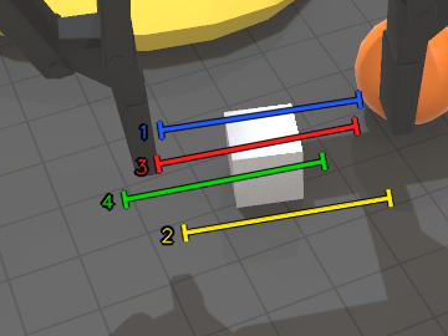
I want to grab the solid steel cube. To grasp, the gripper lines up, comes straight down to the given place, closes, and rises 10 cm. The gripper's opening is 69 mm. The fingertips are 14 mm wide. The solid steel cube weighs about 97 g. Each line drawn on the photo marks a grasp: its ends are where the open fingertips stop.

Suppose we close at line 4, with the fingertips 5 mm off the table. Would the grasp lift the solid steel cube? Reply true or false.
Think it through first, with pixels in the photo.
Open fingertips: [125, 199] and [323, 161]
Way in: clear.
The fingers overlap it by 18 mm from their tips.
Width at the pads: 22 mm
Once gripped, the pads press on it head-on.
Weight: about 97 g
Center of mass: [264, 155], 2 mm horizontally from the middle of where it's gripped
The pads can hold that.
Answer: true
